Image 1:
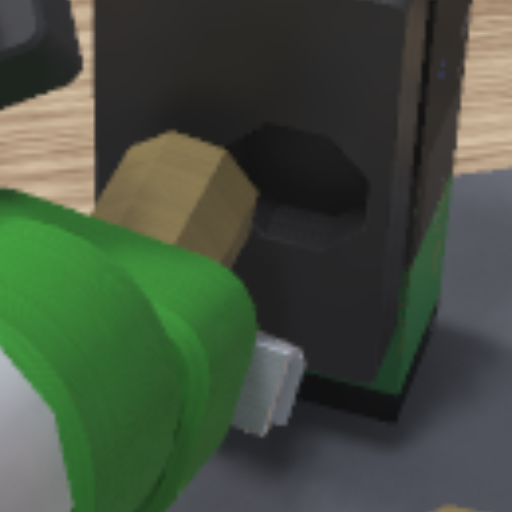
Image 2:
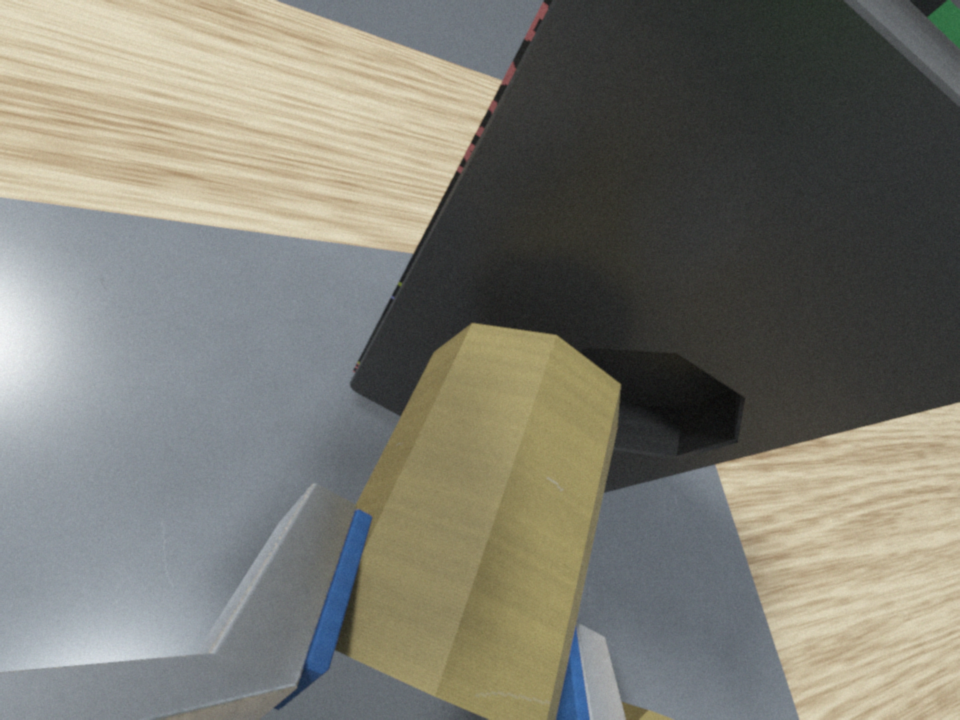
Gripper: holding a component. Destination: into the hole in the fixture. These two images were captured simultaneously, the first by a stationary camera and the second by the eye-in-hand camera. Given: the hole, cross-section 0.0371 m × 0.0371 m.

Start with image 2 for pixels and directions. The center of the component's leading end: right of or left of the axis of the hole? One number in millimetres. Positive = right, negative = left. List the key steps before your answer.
Leading end at (525, 390), hole at (636, 409)
Gap along the axis ≈ 9.6 mm
Pushed straight in, it lands at (538, 351)
Its miss has a component of 109.2 px left
Scale that way ≈ 5.06 px/mm
Offset = 109.2 / 5.06 = 21.6 mm
=> -21.6
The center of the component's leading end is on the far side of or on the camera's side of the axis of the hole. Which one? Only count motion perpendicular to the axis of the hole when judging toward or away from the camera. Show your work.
Image 2: leading end at (525, 390), hole at (636, 409)
Image 1: leading end at (189, 190), hole at (294, 188)
Let g be the gap along the axis, d the offset away from image 2's camera, and s the offset to the right in image 2
s ≈ -21.6 mm
In image 2 it looks 0.4 mm out along the axis: 0.84 g + 0.53 d + 0.07 s = 0.4
In image 1 it looks -23.4 mm across the axis (right is positive): 0.72 d + 0.69 s = -23.4
Solving: g = 9.7 mm, d = -11.8 mm
=> camera's side
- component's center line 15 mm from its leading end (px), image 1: (169, 227)
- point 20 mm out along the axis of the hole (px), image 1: (270, 238)
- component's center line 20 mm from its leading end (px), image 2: (490, 488)
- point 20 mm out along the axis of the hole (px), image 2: (619, 499)
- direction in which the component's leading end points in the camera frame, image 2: [0.34, -0.77, 0.54]
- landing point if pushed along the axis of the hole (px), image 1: (202, 167)
